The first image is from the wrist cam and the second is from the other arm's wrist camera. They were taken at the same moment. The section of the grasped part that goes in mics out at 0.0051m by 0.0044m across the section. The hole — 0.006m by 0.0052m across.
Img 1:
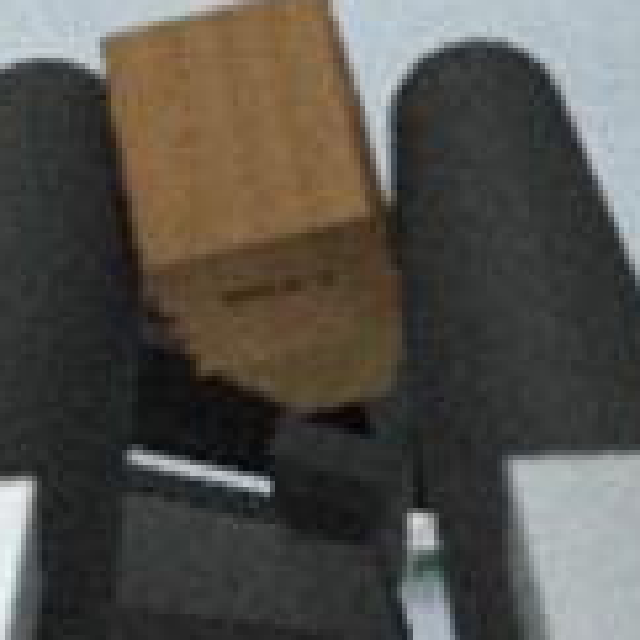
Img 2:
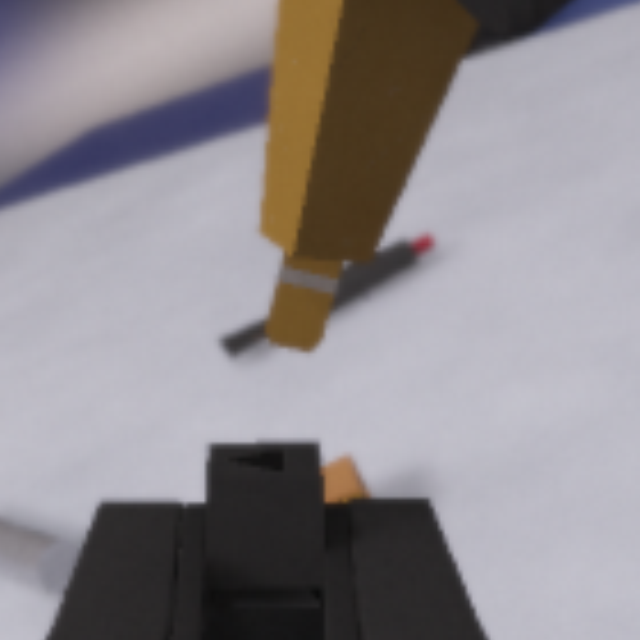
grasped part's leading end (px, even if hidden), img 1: (350, 379)
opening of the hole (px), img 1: (344, 410)
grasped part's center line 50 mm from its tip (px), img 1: (239, 139)
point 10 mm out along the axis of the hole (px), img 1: (344, 347)
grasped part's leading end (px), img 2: (289, 344)
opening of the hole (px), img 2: (264, 459)
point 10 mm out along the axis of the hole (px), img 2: (263, 348)
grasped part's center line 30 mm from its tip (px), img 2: (376, 9)
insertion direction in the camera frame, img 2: [0.01, 0.98, 0.18]
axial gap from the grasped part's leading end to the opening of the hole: 10.0 mm
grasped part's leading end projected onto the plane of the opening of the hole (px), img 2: (290, 454)
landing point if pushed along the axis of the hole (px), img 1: (350, 441)

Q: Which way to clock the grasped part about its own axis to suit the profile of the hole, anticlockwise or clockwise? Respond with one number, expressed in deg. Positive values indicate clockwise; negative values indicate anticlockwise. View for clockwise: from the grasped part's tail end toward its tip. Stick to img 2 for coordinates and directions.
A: 28.4

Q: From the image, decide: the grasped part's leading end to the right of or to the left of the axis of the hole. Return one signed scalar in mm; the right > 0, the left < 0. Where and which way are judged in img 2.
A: 2.3

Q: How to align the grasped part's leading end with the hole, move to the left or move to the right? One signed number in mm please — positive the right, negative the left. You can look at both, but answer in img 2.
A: -2.3

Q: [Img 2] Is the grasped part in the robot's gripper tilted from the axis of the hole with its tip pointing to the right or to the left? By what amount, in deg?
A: left, 14.0°

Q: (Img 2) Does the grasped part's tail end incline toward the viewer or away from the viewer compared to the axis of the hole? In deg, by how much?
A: toward, 3.0°

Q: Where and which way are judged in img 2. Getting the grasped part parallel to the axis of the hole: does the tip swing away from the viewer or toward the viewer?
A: toward
